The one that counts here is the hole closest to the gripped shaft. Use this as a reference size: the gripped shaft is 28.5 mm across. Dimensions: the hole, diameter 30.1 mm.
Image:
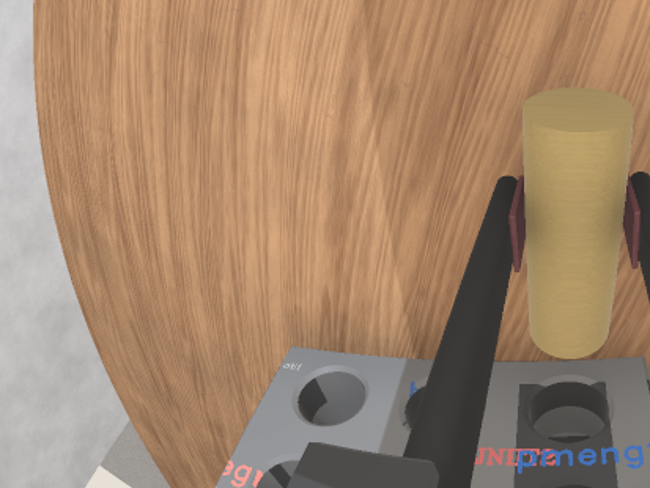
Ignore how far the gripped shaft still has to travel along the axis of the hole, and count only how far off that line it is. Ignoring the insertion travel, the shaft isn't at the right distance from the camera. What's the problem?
It's too far from the camera.
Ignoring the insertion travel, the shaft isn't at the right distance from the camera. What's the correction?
Bring it closer to the camera.
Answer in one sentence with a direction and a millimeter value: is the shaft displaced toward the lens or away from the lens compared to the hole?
It is displaced 15.8 mm away from the lens.
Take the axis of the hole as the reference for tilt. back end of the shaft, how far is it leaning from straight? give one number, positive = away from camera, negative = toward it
-7°
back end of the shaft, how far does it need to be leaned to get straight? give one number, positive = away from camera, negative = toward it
+7°
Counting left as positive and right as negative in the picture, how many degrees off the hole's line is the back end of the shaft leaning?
-2°
